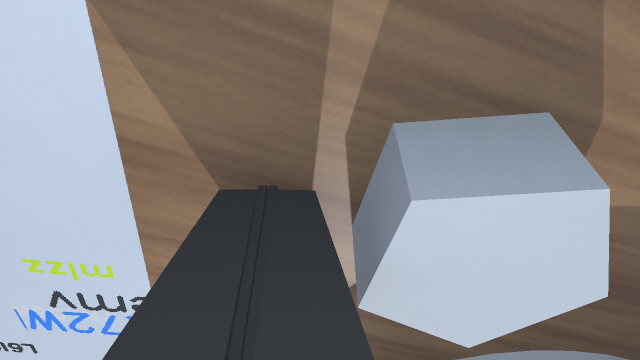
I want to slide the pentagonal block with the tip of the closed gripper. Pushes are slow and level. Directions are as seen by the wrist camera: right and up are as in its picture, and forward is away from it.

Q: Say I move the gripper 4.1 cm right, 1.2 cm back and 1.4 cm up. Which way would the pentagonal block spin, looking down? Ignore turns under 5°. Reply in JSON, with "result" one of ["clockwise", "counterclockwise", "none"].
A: {"result": "clockwise"}
